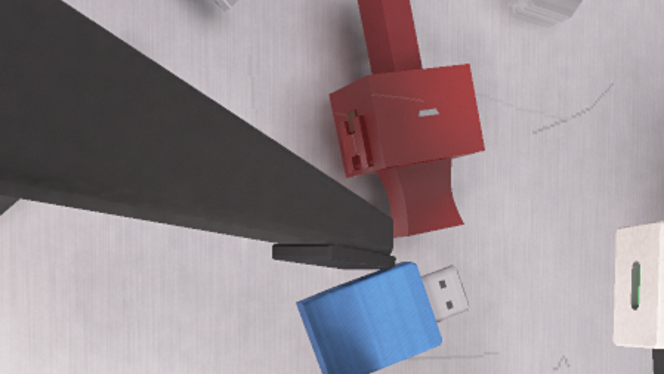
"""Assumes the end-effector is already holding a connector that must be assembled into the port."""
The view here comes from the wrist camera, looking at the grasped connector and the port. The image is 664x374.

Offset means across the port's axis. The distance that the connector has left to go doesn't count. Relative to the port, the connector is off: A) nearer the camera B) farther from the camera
B
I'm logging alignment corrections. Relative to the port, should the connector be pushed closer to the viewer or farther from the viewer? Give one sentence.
It should be pushed closer to the viewer.
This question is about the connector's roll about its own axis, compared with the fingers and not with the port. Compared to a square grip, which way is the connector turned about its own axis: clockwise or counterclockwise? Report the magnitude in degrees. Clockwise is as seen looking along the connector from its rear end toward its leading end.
3° clockwise
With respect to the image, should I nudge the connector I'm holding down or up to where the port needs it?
up
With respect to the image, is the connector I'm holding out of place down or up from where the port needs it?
down
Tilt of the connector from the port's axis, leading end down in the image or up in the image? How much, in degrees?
22° up
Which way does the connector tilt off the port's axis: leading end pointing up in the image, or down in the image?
Up
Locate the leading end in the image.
[461, 287]
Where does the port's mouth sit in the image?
[635, 285]
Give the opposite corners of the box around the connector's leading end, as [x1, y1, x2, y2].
[452, 264, 470, 310]
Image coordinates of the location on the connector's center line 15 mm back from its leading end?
[379, 318]
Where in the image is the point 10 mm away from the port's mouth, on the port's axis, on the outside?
[584, 283]
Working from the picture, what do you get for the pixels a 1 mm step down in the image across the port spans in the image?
5.7
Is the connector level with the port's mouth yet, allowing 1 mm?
No
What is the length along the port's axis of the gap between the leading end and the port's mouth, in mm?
31.3
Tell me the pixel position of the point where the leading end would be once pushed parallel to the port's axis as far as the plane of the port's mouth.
[625, 293]
